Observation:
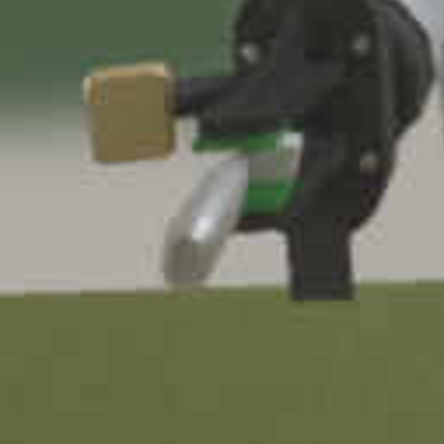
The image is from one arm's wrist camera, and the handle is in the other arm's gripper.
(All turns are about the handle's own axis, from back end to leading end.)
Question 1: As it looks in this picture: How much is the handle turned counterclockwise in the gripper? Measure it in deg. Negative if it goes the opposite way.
-16

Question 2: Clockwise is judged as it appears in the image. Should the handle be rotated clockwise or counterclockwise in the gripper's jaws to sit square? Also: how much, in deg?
counterclockwise, 16°

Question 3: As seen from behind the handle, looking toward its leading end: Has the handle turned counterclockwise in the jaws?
yes

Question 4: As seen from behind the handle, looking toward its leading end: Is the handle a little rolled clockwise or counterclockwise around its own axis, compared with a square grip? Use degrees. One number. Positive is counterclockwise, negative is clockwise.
16
